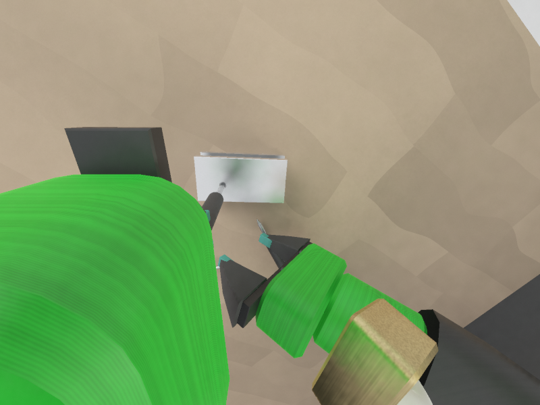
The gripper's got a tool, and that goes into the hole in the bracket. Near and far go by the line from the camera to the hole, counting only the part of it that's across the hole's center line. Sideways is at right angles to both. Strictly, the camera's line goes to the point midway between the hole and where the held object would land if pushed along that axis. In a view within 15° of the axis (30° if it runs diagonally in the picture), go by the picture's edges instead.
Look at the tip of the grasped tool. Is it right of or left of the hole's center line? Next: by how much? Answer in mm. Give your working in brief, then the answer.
Tip at (222, 185), hole at (222, 185)
Gap along the axis ≈ 0.2 mm
Pushed straight in, it lands at (222, 185)
Its miss has a component of 0.1 px left
Scale that way ≈ 1.15 px/mm
Offset = 0.1 / 1.15 = 0.1 mm
Answer: Left, 0.1 mm
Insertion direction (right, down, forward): [-0.05, -0.38, 0.92]
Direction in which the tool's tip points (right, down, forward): [-0.05, -0.38, 0.92]
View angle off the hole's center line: 21 degrees
